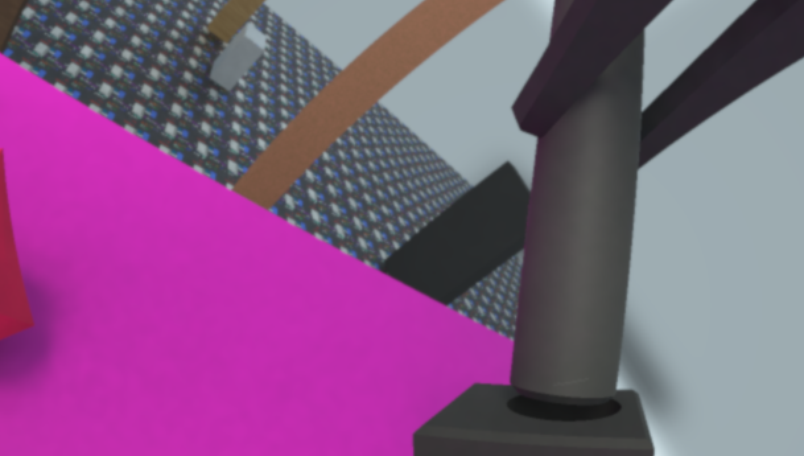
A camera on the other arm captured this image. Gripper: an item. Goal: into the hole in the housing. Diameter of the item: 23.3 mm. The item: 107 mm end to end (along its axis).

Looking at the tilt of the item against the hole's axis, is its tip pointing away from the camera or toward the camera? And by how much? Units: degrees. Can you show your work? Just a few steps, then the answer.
If it were straight, the item would be seen about 76° from end-on
It's seen about 81° from end-on
Its back end leans 81 - 76 = 5° away from the camera, so its tip points toward the camera
Answer: toward, 5°
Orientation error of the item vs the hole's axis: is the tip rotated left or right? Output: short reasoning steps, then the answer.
Tip at x=561, y=395
50 mm back along its center line: x=585, y=169
If it were straight, that would be at x=566, y=163
The difference has a component of 20.0 px right
At about 4.57 px/mm, that's 20.0 / 4.57 = 4.4 mm
Its back end leans asin(4.4 / 50) = 5° that way, so its tip points left
Answer: left
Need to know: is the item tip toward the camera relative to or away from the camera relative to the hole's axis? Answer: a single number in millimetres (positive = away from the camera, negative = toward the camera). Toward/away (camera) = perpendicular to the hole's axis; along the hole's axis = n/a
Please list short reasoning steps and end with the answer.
Tip at x=561, y=395, hole at x=564, y=404
Gap along the axis ≈ 1.3 mm
Pushed straight in, it lands at x=561, y=401
Its miss has a component of 3.2 px away from the camera
Scale that way ≈ 1.19 px/mm
Offset = 3.2 / 1.19 = 2.7 mm
Answer: 2.7
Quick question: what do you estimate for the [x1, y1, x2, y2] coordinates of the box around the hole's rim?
[506, 391, 621, 421]
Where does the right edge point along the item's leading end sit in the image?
x=606, y=400
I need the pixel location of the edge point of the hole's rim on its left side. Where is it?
x=506, y=402
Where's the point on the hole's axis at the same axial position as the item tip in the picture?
x=564, y=398
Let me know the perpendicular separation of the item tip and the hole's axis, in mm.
2.7 mm
